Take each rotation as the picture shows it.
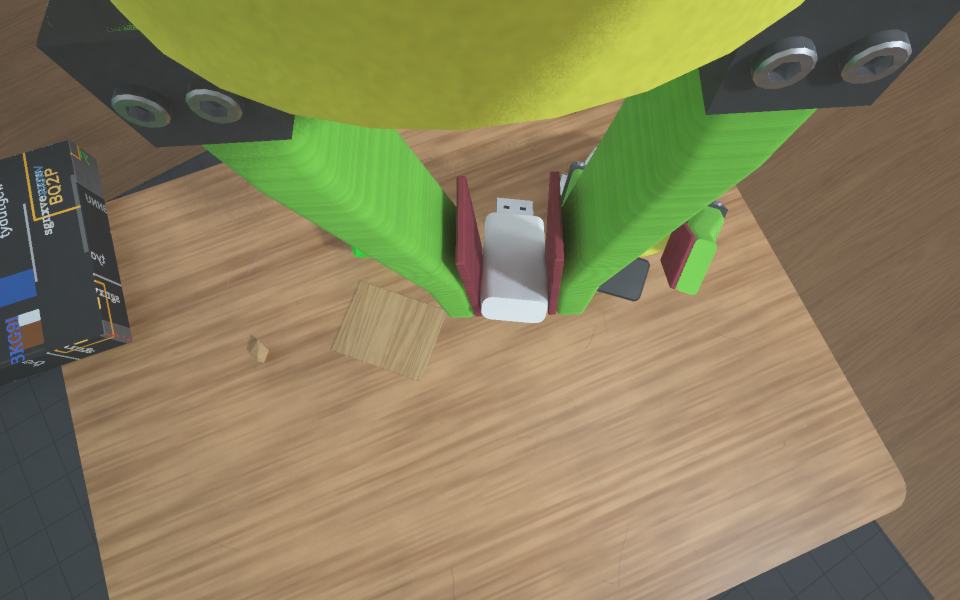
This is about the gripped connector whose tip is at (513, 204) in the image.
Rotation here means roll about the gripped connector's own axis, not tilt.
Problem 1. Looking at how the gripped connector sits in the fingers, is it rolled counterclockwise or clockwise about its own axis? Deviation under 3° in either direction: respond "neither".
Clockwise
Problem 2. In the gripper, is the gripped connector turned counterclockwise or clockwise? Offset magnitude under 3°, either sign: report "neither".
Clockwise
